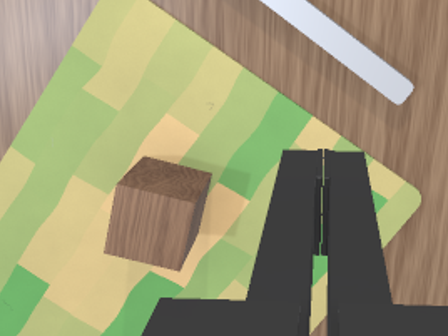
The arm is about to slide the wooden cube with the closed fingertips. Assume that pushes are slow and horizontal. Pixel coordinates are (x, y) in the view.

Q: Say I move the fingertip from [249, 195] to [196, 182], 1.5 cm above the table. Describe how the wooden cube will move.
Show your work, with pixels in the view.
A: In the view, it goes mostly left.
The center of mass is at [160, 211]. Projected to the push's height, it's at [163, 207].
The push's line passes above the center of mass.
Pushing left, above the center of mass, turns it counterclockwise.
Answer: It slides, and turns counterclockwise by about 20° (seen from above).
